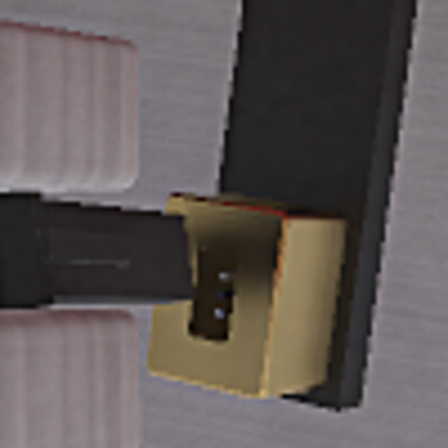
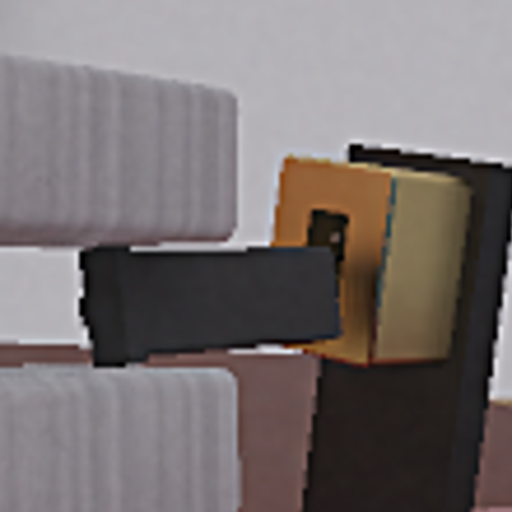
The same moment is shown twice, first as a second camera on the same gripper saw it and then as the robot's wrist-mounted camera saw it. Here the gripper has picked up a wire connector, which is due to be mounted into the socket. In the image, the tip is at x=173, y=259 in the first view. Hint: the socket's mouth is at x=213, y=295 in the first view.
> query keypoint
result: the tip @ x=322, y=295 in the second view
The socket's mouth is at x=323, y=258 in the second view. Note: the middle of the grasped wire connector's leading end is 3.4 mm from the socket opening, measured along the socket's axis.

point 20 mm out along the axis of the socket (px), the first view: x=99, y=302
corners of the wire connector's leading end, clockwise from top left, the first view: x=149, y=220, x=186, y=213, x=196, y=299, x=159, y=305
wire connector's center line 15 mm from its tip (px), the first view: x=92, y=255
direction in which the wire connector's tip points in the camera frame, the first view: [0.38, 0.01, 0.92]
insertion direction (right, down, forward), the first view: [0.43, -0.04, 0.90]
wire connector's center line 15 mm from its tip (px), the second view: x=211, y=300
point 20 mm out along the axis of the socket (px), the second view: x=184, y=251
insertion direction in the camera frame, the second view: [0.54, -0.01, 0.84]
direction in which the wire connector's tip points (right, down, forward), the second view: [0.59, -0.06, 0.81]
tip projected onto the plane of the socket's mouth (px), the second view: x=344, y=295
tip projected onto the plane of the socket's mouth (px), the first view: x=191, y=259
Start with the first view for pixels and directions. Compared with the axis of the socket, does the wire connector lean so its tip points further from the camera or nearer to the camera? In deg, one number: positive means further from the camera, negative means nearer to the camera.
3
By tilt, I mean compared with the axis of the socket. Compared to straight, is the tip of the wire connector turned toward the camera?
No
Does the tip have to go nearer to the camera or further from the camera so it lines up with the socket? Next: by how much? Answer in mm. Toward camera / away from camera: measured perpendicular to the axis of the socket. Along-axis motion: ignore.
2.5 mm nearer
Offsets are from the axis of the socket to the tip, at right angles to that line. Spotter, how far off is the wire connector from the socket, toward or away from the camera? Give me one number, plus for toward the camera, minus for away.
-2.5 mm
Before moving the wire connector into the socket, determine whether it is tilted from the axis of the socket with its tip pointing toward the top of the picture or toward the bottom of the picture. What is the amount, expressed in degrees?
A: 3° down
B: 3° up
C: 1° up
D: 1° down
A
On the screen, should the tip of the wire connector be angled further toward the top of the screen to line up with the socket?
Yes
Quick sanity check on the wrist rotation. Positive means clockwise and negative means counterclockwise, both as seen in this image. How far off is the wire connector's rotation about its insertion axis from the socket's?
-18°
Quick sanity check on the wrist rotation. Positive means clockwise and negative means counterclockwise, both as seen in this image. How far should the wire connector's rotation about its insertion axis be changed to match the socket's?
18°
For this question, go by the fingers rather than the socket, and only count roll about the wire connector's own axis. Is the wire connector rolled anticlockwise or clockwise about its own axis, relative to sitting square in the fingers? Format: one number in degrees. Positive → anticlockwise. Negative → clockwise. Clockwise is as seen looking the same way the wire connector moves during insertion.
9
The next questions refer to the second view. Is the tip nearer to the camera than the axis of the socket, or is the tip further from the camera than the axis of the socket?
nearer
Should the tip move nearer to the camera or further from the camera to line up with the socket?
further
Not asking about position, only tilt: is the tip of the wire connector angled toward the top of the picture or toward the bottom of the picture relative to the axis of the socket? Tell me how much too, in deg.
3° up
